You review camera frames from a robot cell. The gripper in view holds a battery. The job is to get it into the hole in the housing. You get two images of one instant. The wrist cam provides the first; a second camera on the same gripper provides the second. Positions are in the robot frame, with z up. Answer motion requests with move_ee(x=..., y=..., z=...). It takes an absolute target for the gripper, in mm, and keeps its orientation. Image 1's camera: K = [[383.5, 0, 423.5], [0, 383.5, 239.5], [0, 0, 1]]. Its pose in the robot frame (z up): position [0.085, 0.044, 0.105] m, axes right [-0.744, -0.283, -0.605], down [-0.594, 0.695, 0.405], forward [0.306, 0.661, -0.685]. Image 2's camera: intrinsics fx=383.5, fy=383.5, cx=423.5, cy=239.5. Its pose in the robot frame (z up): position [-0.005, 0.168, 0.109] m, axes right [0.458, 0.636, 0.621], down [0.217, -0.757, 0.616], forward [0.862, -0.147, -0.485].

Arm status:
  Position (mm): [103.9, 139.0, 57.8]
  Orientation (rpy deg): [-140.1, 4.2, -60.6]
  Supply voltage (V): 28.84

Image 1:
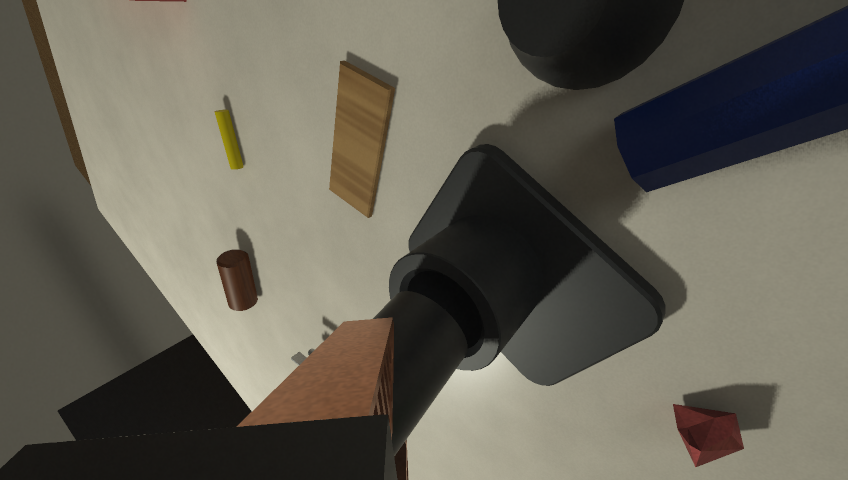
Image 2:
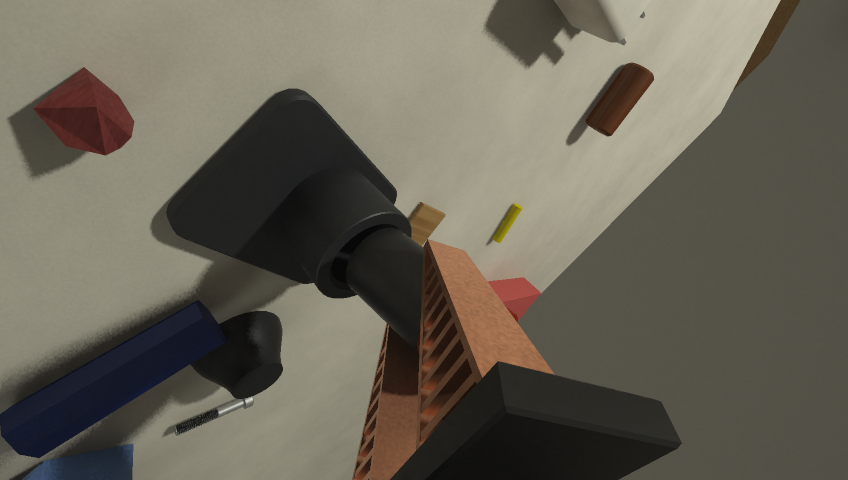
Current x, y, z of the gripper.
[103.9, 139.0, 57.8]
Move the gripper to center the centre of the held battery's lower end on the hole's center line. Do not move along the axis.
move_ee(x=104.0, y=136.9, z=57.8)
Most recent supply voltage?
28.84 V
